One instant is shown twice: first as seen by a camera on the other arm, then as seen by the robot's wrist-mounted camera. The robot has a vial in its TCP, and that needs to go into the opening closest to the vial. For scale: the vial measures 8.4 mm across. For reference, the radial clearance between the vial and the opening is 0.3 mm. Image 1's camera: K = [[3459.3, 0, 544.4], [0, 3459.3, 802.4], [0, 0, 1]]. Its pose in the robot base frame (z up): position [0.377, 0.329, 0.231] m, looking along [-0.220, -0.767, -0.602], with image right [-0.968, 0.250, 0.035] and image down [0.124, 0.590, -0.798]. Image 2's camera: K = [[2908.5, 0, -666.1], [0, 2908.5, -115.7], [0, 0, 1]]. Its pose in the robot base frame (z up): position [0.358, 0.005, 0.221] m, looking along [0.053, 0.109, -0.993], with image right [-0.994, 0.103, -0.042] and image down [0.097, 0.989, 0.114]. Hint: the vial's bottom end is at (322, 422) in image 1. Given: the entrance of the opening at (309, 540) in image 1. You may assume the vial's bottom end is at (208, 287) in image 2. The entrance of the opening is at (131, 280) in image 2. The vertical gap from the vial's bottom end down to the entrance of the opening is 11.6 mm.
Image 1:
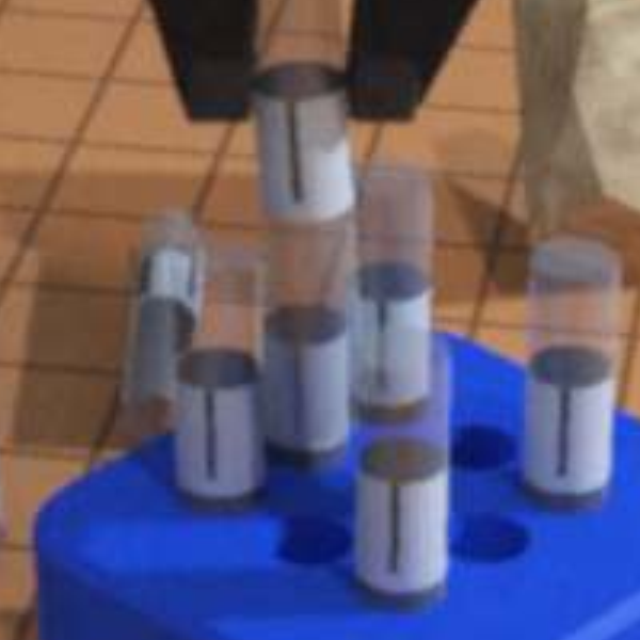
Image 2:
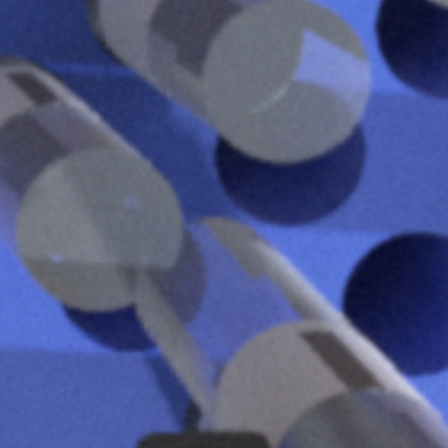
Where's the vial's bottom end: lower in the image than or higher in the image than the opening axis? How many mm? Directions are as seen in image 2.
2.5 mm higher
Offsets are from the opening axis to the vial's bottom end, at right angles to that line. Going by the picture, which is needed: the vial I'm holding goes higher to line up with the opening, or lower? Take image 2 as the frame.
lower
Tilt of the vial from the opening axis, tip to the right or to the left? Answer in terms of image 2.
right
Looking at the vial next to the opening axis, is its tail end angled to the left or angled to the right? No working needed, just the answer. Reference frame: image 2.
left
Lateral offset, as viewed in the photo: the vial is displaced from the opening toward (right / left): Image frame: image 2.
Right
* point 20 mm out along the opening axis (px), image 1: (308, 359)
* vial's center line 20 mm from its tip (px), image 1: (309, 234)
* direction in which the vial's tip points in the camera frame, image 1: [0.02, 0.80, 0.60]
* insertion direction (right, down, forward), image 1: [-0.03, 0.80, 0.60]
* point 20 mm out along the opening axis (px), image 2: (218, 373)
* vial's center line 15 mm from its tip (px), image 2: (267, 359)
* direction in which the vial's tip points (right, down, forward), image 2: [0.10, -0.11, 0.99]
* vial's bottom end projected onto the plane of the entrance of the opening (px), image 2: (159, 238)
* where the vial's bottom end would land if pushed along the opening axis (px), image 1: (322, 525)
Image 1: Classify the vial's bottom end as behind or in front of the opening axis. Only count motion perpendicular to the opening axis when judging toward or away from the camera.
behind
